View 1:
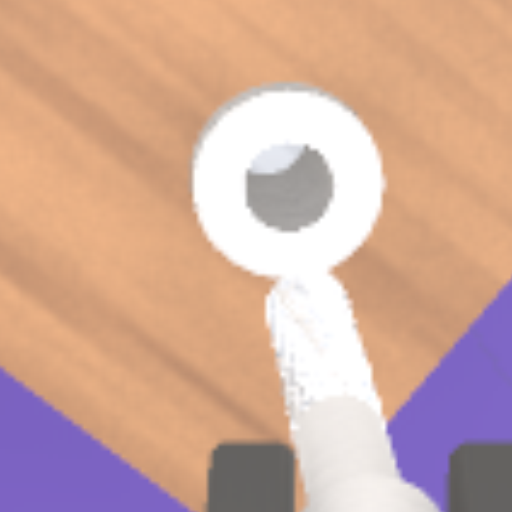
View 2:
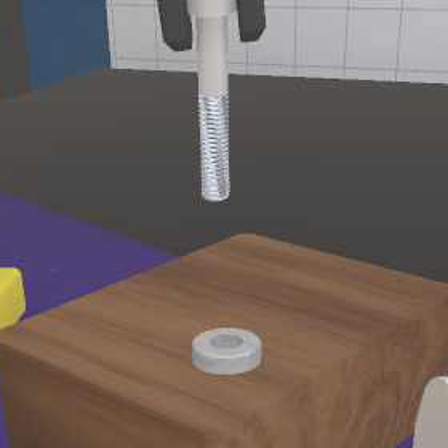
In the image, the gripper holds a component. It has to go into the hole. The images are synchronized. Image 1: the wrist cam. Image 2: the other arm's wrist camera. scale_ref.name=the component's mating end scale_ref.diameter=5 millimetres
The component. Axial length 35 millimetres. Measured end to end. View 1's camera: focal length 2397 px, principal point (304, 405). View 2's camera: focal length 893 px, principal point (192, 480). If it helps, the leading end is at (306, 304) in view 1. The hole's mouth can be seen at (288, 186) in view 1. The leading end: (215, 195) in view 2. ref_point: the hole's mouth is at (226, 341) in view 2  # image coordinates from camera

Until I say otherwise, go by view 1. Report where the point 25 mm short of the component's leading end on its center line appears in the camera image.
(356, 499)
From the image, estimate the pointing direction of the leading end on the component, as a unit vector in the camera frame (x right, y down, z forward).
[-0.10, -0.43, 0.90]
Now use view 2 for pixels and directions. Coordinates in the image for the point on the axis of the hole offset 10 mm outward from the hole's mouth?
(225, 292)
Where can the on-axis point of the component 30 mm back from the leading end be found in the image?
(211, 9)
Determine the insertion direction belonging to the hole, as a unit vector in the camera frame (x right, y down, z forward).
[0.04, 0.83, 0.55]
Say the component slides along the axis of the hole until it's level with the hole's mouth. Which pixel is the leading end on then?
(218, 344)
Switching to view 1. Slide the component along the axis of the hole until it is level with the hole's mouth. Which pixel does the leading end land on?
(268, 204)
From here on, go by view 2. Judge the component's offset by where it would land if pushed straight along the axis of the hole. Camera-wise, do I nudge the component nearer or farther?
farther
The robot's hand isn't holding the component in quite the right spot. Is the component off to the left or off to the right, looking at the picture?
It's off to the left.
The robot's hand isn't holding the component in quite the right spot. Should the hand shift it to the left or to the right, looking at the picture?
It should shift it to the right.
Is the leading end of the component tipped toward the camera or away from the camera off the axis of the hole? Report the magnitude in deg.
Away, 9 degrees
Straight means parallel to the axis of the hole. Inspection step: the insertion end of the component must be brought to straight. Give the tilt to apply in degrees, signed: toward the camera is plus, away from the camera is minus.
9°
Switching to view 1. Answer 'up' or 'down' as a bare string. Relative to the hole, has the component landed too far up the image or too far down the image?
down
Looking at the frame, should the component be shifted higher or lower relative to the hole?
Higher
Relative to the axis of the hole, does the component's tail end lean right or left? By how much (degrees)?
0 degrees
